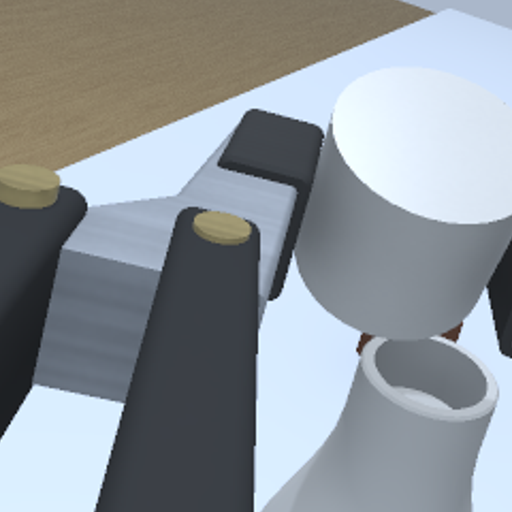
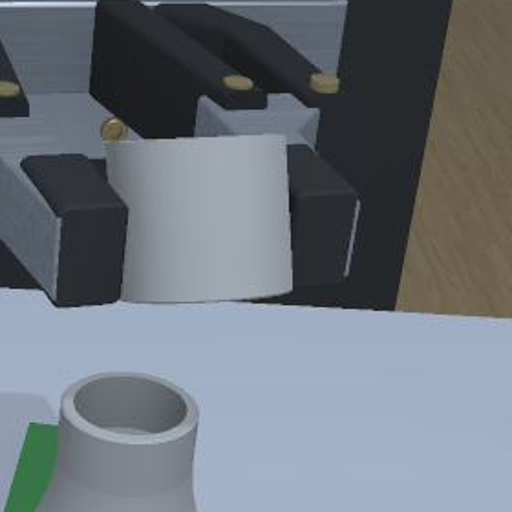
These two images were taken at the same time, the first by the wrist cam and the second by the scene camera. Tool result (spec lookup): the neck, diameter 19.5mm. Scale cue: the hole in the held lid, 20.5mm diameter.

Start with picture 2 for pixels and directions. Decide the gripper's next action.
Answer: Swing the held lid's top 10 degrees right and 22 degrees closer to the camera, pivoting on its bottom. Move the held lid 8.6 mm left and 5.9 mm closer to the camera. Then slide it straight on.
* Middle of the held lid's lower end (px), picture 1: [390, 257]
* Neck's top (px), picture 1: [431, 370]
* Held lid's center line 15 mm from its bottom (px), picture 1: [424, 177]
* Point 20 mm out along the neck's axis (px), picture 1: [476, 239]
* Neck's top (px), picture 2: [130, 405]
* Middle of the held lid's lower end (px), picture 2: [204, 294]
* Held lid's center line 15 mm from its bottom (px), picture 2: [198, 185]
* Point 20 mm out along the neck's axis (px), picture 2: [143, 277]
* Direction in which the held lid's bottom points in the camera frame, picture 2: [0.04, 0.98, 0.19]
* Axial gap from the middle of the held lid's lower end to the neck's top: 15.6 mm
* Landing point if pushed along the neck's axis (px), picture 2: [193, 391]
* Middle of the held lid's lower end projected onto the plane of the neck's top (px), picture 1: [357, 361]
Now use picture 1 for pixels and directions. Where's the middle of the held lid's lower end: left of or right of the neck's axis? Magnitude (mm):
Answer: 9.7 mm left
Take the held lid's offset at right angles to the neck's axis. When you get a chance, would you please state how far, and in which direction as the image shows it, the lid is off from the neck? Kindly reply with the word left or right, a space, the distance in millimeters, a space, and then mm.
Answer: left 9.7 mm
